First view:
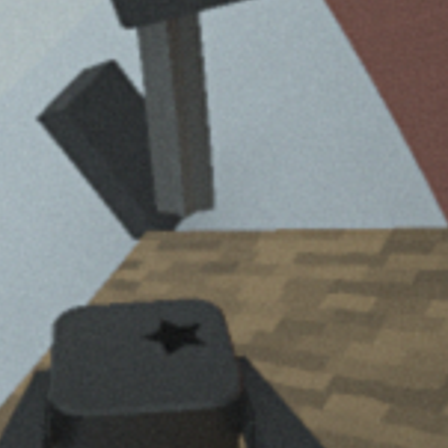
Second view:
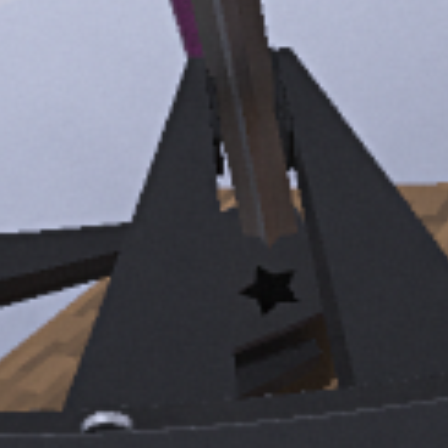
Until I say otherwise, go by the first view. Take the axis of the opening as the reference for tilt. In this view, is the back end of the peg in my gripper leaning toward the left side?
Yes
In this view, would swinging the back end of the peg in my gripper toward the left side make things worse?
Yes
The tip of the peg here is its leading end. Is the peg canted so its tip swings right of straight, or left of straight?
Right
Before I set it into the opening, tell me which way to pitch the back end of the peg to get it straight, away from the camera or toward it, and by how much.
Away from the camera by 3°
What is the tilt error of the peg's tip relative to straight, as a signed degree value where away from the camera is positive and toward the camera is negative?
+3°
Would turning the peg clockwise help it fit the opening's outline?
Yes.
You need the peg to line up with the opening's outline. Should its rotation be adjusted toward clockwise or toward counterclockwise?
It should be adjusted toward clockwise.
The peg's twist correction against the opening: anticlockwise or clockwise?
The twist correction is clockwise.
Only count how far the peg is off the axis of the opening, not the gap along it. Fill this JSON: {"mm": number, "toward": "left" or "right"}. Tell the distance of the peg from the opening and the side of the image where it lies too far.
{"mm": 2.3, "toward": "right"}
